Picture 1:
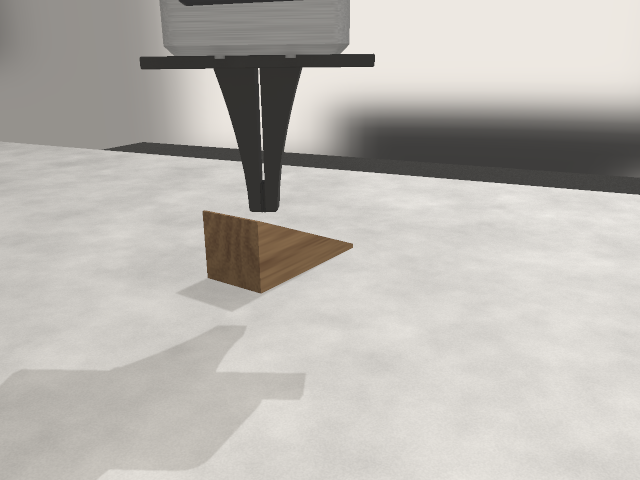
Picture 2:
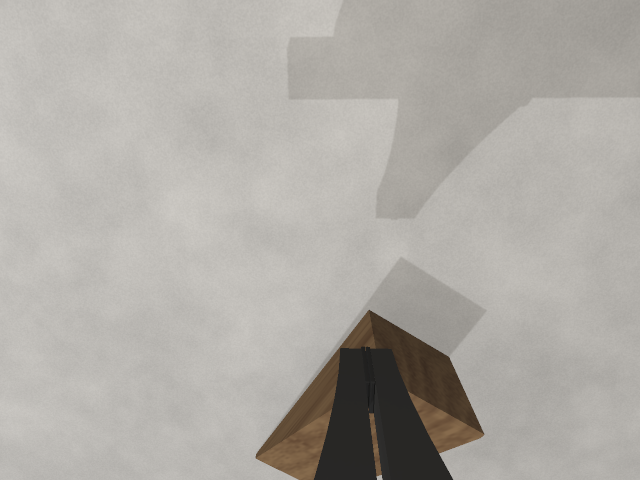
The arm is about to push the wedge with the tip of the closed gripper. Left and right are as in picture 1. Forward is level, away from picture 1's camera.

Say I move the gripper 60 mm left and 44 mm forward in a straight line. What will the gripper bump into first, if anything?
Nothing
